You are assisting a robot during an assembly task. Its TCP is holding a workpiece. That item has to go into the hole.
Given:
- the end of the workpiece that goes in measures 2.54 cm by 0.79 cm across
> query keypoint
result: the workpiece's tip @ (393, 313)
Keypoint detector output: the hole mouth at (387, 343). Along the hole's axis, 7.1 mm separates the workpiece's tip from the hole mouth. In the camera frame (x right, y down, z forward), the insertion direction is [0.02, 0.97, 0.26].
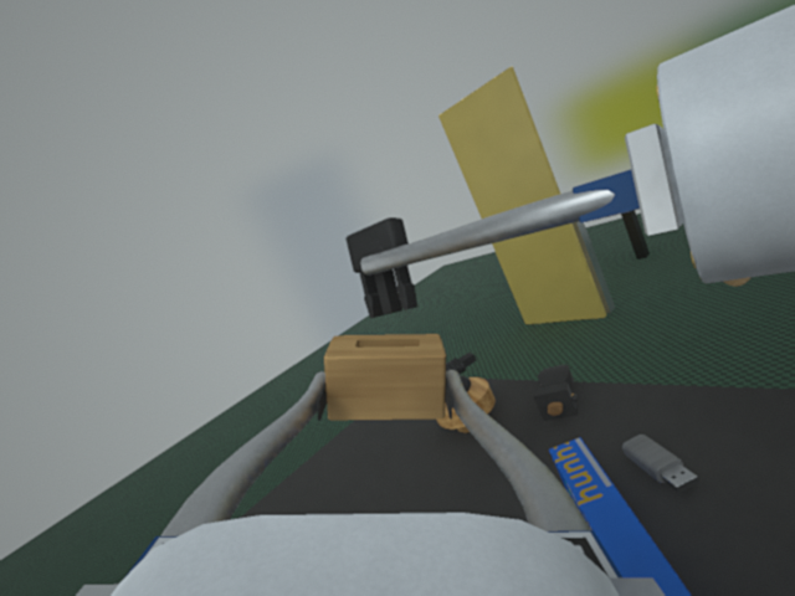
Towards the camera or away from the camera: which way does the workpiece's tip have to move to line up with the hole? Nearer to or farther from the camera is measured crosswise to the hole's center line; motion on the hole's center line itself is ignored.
towards
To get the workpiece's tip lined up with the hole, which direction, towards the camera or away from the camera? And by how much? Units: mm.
18.5 mm towards
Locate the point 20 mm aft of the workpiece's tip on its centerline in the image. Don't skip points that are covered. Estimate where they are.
(383, 270)
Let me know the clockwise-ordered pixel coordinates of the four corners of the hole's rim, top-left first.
(356, 339), (419, 338), (420, 346), (354, 347)
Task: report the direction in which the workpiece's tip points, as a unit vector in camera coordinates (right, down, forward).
[0.23, 0.97, -0.04]
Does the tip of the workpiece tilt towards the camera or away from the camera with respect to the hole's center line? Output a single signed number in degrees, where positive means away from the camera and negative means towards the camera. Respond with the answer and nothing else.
-17.4
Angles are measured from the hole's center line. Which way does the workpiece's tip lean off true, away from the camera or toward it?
Toward
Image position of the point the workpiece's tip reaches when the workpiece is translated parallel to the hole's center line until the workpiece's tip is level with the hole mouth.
(393, 328)
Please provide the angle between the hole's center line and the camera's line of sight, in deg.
68.9
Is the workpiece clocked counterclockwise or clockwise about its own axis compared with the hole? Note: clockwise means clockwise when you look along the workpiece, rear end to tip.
clockwise
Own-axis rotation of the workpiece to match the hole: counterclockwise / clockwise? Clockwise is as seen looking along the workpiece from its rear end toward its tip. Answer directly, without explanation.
counterclockwise
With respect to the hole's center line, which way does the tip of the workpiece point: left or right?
right
